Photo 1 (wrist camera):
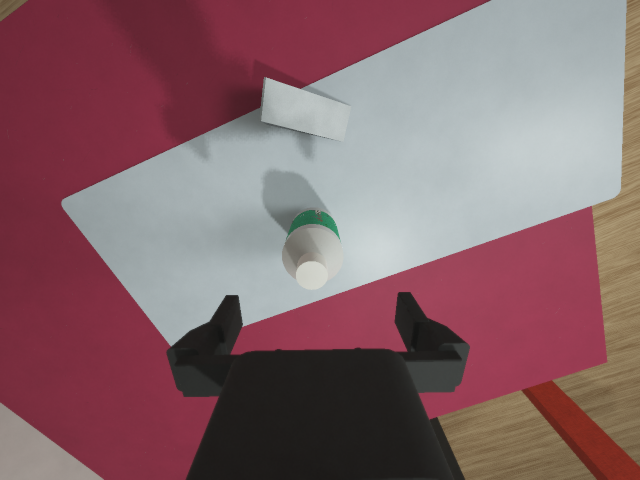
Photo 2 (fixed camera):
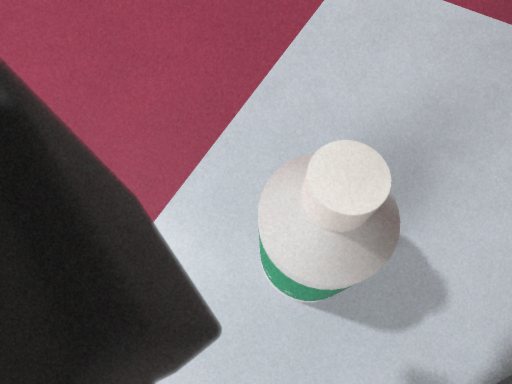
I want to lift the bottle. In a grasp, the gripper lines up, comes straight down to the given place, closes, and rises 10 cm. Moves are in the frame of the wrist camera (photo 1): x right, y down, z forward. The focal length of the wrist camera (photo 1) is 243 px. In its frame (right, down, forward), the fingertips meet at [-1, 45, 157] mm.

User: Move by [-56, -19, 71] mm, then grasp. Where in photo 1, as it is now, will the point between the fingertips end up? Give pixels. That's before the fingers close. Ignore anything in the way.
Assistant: [259, 267]

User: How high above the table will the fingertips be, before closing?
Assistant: 113 mm

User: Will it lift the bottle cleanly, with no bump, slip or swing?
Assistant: No

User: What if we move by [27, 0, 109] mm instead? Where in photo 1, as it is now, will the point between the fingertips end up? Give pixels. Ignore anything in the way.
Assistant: [343, 280]

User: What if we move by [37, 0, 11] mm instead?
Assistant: [372, 304]

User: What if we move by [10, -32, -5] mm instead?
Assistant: [335, 259]

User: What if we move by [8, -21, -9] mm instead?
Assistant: [331, 278]

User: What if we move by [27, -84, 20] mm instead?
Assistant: [356, 186]

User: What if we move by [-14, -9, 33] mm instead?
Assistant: [300, 285]

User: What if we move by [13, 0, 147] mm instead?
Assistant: [329, 275]

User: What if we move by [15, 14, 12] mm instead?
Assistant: [340, 323]
